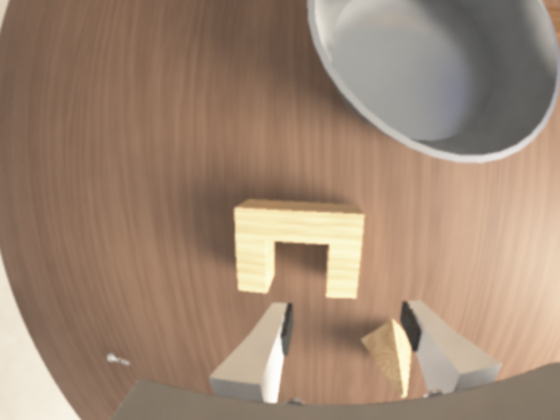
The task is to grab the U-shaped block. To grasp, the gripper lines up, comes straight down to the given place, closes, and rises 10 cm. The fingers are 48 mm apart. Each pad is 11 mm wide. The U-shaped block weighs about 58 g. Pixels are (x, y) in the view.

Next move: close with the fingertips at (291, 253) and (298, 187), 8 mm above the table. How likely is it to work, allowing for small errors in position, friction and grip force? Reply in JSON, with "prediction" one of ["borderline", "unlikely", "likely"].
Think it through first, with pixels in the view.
Way in: clear.
The fingers overlap it by 23 mm from their tips.
Width at the pads: 20 mm
Once gripped, the pads press on it head-on.
Weight: about 58 g
Center of mass: (299, 240), 14 mm horizontally from the middle of where it's gripped
The pads can hold that.
Answer: {"prediction": "likely"}
